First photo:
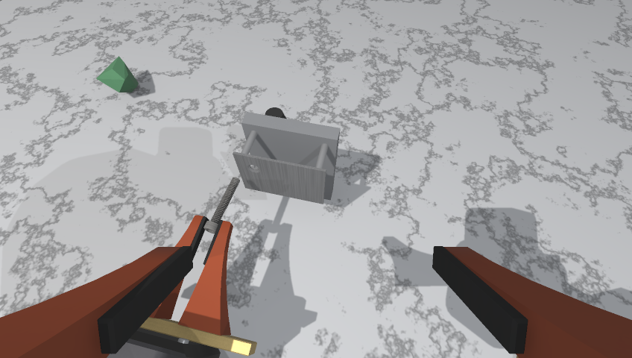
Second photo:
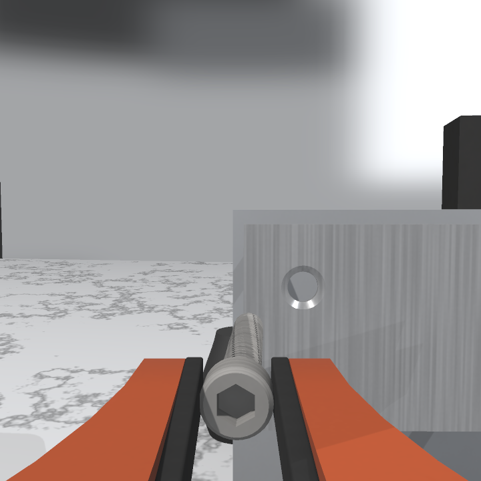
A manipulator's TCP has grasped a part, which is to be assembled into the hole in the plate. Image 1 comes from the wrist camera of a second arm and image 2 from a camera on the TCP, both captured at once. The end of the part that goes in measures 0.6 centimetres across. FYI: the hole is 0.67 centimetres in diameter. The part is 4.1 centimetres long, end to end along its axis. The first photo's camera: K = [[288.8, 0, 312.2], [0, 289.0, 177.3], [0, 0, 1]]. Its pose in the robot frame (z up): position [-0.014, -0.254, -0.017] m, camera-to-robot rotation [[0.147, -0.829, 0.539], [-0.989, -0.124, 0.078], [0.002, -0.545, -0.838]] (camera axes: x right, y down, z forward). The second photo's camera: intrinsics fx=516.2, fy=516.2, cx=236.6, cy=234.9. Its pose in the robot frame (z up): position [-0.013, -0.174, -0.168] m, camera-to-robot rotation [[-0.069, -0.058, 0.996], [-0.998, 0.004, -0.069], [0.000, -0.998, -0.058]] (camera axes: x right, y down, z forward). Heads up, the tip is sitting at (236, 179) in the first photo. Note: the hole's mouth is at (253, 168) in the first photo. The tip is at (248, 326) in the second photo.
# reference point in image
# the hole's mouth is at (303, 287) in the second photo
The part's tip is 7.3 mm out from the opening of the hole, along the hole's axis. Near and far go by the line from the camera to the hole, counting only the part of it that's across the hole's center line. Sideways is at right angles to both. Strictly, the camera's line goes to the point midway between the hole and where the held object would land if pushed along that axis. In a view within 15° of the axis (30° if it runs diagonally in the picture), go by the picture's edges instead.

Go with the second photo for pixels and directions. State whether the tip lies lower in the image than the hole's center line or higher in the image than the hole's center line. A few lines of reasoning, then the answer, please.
Tip at (248, 326), hole at (303, 287)
Gap along the axis ≈ 7.3 mm
Pushed straight in, it lands at (248, 318)
Its miss has a component of 31.3 px toward the bottom of the picture
Scale that way ≈ 4.59 px/mm
Offset = 31.3 / 4.59 = 6.8 mm
=> Lower

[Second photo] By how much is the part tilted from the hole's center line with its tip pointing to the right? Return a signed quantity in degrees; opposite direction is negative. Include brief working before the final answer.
Tip at (248, 326)
30 mm back along its center line: (240, 375)
If it were straight, that would be at (250, 375)
The difference has a component of 9.7 px to the left
At about 6.94 px/mm, that's 9.7 / 6.94 = 1.4 mm
Its tail end leans asin(1.4 / 30) = 3° that way, so its tip points to the right
=> +3
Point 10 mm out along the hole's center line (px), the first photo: (249, 180)
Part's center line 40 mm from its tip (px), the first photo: (211, 229)
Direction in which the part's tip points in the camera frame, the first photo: [0.27, -0.81, 0.52]
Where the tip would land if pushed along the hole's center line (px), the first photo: (240, 171)

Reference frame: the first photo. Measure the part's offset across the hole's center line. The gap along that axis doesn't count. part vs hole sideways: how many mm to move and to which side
8.2 mm, right

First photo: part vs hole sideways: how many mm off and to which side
8.2 mm, left
